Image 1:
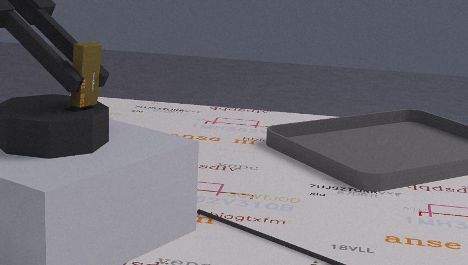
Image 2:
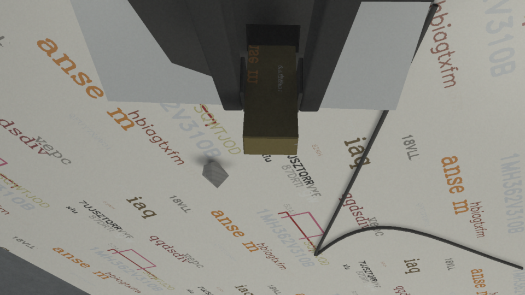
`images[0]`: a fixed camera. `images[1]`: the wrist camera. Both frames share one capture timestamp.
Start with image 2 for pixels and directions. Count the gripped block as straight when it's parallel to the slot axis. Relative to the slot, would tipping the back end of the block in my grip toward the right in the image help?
No

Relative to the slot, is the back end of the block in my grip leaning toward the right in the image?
Yes

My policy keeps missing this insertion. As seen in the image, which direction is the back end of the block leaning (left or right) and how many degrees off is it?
Right, 2 degrees

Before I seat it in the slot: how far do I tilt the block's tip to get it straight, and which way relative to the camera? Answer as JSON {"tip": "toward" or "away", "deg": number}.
{"tip": "away", "deg": 4}

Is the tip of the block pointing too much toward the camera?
Yes

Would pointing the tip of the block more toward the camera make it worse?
Yes

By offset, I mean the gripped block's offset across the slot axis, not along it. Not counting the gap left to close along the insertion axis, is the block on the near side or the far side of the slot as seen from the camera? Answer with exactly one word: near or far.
far

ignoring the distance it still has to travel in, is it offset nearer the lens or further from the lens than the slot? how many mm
further from the lens, 4.6 mm

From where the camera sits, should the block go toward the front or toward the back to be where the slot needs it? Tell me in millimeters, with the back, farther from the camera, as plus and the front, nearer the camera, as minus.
-4.6 mm
